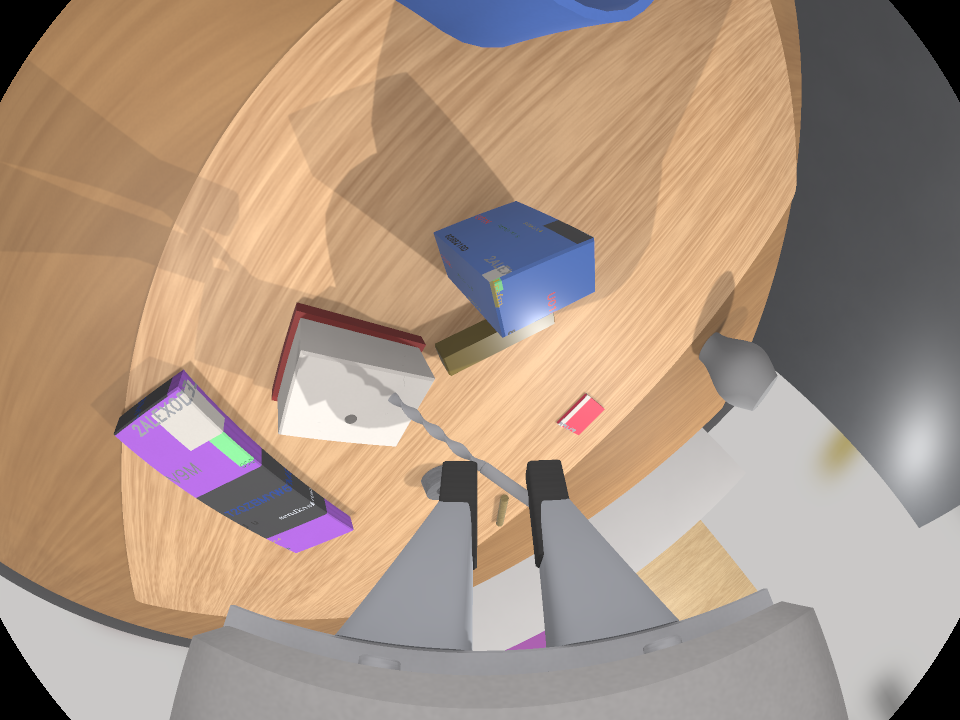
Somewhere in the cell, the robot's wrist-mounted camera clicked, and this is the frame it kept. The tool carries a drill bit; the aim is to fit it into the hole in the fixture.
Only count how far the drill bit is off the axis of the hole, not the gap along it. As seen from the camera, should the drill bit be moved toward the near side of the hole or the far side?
far

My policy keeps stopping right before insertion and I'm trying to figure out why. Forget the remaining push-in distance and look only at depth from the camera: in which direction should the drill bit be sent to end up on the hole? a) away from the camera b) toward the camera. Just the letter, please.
a

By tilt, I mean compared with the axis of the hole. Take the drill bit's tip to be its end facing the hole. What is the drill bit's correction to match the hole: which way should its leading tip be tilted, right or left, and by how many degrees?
Right, 28 degrees

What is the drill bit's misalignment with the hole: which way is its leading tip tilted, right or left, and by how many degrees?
Left, 28 degrees

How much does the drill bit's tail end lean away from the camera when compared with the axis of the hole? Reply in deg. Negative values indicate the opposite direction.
+10

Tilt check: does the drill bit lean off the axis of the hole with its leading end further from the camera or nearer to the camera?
Nearer
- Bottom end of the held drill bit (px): (391, 396)
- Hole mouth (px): (350, 419)
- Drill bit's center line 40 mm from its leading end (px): (508, 485)
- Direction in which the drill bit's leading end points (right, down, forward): [-0.79, -0.50, 0.35]

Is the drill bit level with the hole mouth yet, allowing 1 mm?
Yes
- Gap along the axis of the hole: 0.8 mm
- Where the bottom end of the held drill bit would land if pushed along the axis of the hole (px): (391, 394)
